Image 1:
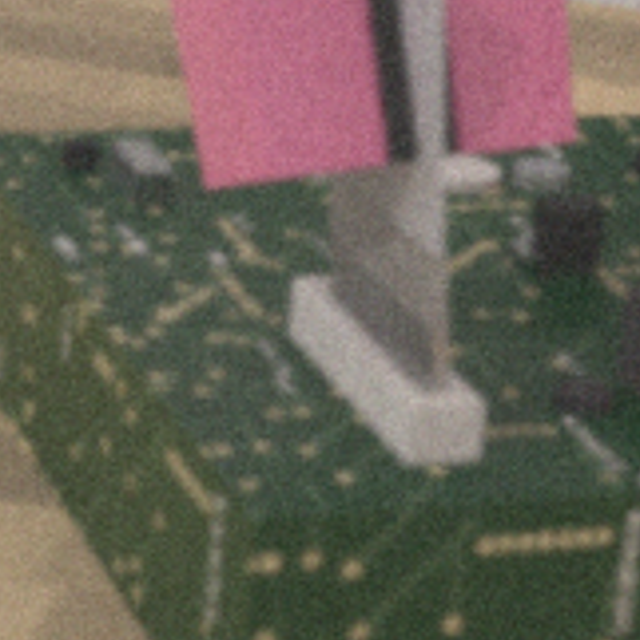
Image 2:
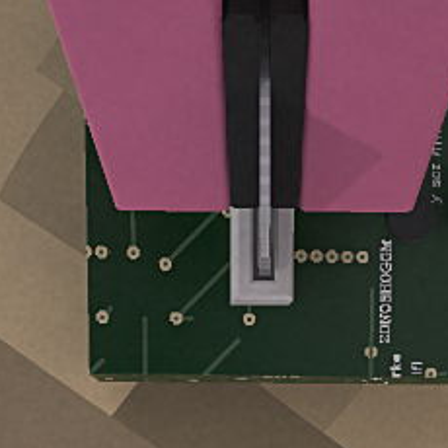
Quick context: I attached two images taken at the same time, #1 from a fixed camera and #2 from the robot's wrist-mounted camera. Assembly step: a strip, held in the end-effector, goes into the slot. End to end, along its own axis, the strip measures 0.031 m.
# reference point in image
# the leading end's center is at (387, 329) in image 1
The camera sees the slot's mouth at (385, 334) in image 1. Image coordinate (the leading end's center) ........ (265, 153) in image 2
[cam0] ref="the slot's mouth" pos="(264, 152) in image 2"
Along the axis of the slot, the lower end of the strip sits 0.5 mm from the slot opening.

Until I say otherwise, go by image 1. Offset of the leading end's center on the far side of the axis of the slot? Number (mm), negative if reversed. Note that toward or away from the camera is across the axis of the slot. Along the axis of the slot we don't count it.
-0.1
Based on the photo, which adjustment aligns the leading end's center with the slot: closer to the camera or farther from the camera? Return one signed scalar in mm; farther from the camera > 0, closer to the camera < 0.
0.1
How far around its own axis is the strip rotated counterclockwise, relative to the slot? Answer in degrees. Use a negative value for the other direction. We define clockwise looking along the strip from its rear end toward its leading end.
0
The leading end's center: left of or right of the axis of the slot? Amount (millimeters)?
0.1 mm right
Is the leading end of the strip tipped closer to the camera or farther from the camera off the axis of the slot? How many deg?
1° farther
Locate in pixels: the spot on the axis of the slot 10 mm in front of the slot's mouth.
(396, 213)
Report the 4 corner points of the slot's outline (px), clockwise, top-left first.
(322, 282), (347, 281), (453, 391), (427, 392)
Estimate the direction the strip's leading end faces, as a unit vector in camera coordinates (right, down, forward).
[0.00, 0.90, 0.43]
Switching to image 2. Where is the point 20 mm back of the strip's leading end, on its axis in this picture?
(265, 85)
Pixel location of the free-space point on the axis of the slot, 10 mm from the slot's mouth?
(275, 125)
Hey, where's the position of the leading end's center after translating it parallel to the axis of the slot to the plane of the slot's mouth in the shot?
(264, 154)
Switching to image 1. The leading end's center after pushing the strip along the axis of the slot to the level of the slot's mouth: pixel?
(386, 335)
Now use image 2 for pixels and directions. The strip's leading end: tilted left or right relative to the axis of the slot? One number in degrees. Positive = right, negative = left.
5
